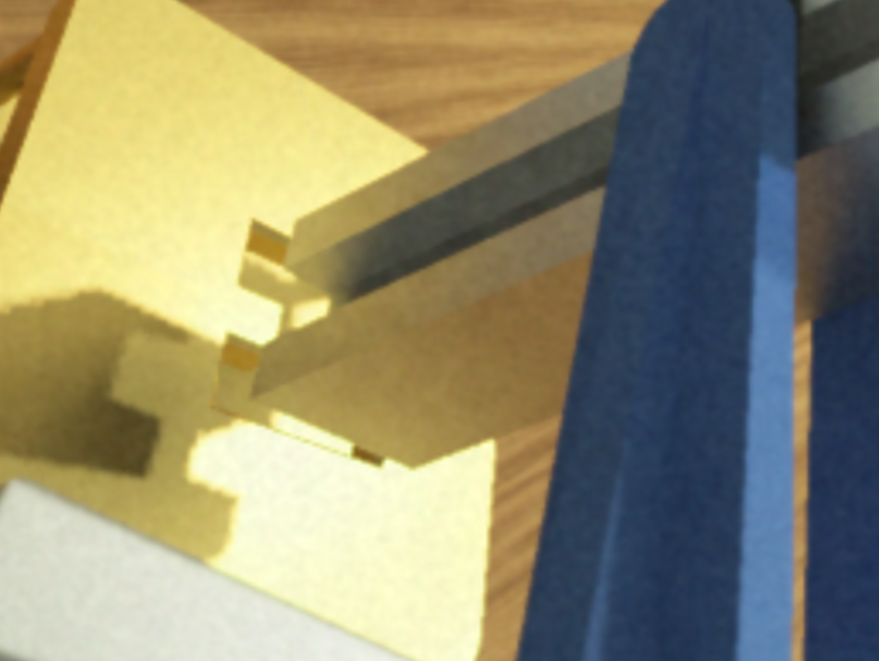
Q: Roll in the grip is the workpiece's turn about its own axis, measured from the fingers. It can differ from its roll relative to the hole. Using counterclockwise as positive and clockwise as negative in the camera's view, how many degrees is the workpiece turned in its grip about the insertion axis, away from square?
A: +6°

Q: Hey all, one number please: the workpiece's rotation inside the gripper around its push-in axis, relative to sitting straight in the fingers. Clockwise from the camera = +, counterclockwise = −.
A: -6°

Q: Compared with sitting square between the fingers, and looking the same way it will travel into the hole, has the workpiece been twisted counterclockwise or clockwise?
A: counterclockwise

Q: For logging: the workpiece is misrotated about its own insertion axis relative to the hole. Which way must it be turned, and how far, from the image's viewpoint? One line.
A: counterclockwise 3 degrees

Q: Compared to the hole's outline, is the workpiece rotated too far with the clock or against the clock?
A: with

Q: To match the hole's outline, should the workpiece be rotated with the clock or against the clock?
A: against

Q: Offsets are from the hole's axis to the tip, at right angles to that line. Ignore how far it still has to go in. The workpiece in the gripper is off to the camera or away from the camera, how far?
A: To the camera, 11 mm.

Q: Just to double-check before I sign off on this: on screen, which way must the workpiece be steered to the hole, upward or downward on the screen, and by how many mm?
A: Upward, 2 mm
